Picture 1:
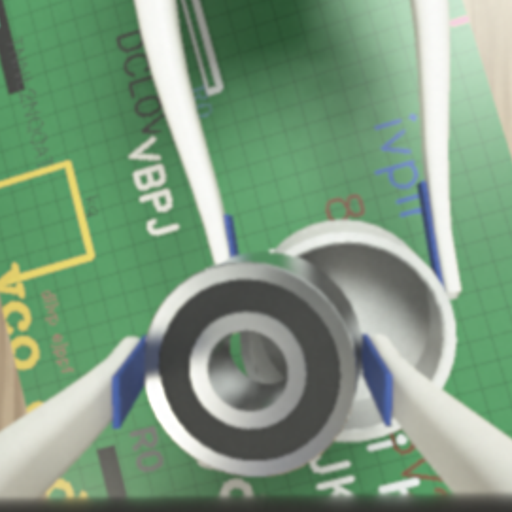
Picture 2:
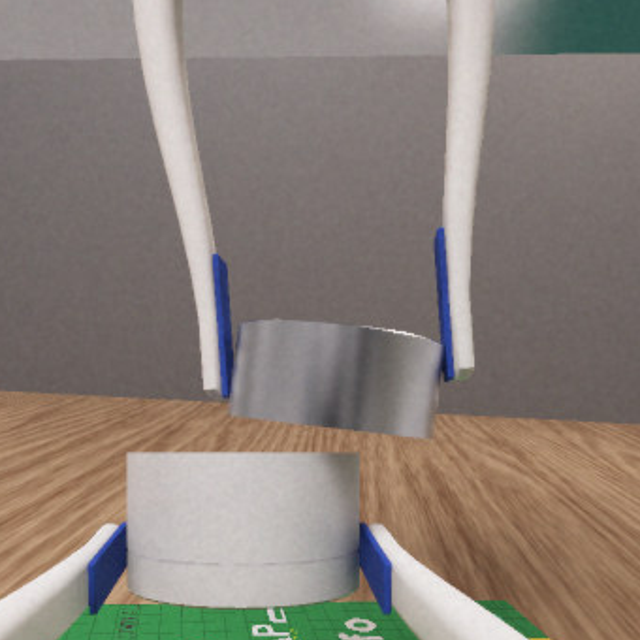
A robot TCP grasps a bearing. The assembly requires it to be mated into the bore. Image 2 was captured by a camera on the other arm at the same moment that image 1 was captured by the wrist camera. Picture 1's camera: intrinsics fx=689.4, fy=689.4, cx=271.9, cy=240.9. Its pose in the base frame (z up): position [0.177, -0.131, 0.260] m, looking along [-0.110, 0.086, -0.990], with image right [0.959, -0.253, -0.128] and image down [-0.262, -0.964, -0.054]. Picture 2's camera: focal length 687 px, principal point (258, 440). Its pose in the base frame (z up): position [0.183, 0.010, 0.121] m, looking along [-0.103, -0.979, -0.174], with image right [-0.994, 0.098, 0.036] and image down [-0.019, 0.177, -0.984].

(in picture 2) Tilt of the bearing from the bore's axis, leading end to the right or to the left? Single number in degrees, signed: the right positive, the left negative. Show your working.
Leading end at (328, 427)
20 mm back along its center line: (339, 338)
If it were straight, that would be at (328, 338)
The difference has a component of 10.7 px to the right
At about 4.47 px/mm, that's 10.7 / 4.47 = 2.4 mm
Its tail end leans asin(2.4 / 20) = 7° that way, so its leading end points to the left
Final answer: -7
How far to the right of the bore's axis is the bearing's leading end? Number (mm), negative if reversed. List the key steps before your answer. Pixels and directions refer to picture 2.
Leading end at (328, 427), bore at (243, 452)
Gap along the axis ≈ 5.7 mm
Pushed straight in, it lands at (329, 452)
Its miss has a component of 85.2 px to the right
Scale that way ≈ 4.42 px/mm
Offset = 85.2 / 4.42 = 19.3 mm
Final answer: 19.3
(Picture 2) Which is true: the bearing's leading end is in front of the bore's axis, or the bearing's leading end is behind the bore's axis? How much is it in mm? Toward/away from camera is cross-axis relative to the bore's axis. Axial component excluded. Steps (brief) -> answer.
Picture 2: leading end at (328, 427), bore at (243, 452)
Picture 1: leading end at (265, 347), bore at (346, 339)
Let g be the gap along the axis, d the offset away from picture 2's camera, and s the offset to the right in picture 2
s ≈ 19.3 mm
In picture 2 it looks 5.7 mm out along the axis: 1.0 g = 5.7
In picture 1 it looks -1.0 mm out along the axis: 0.27 g + 0.96 d - 0.04 s = -1.0
Solving: g = 5.7 mm, d = -1.8 mm
Final answer: 1.8 mm in front
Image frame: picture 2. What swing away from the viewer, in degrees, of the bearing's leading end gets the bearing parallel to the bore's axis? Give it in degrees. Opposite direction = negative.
-3
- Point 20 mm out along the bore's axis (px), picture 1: (351, 364)
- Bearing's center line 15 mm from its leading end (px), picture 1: (252, 364)
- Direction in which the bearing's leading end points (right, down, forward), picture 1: [0.18, -0.09, 0.98]
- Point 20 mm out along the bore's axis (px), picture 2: (243, 365)
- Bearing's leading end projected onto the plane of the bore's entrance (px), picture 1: (267, 340)
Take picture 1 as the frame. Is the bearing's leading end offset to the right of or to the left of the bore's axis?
Left
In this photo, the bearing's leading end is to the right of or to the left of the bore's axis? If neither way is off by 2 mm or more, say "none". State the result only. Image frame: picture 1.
Left
